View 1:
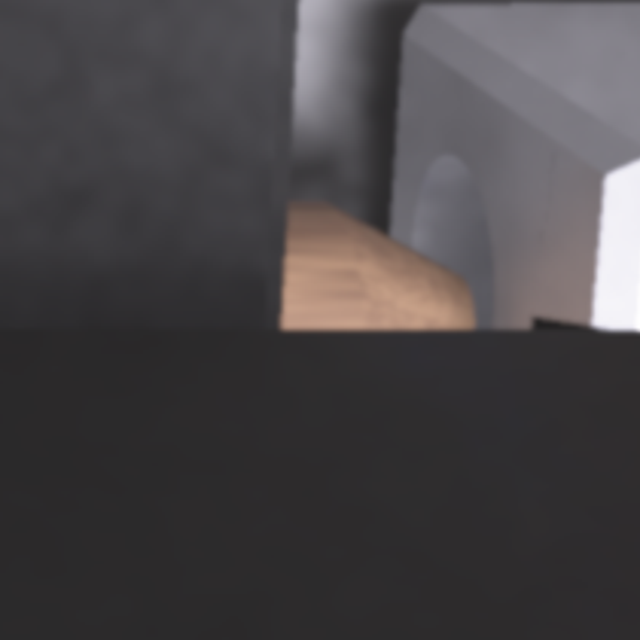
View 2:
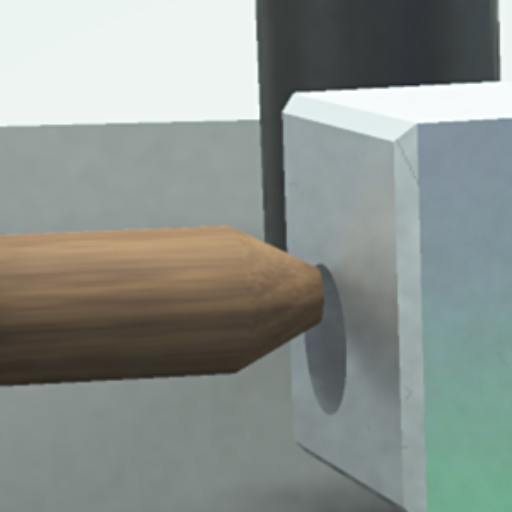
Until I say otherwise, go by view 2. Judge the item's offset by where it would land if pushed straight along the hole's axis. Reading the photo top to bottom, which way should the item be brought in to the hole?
Toward the bottom

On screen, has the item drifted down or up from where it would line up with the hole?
Up

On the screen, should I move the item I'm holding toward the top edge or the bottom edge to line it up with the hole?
bottom

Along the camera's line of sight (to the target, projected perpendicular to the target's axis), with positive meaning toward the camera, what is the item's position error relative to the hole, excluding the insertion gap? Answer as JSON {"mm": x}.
{"mm": 3}

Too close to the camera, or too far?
Too close.

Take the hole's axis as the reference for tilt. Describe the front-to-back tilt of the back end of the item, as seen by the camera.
Leaning away from the camera
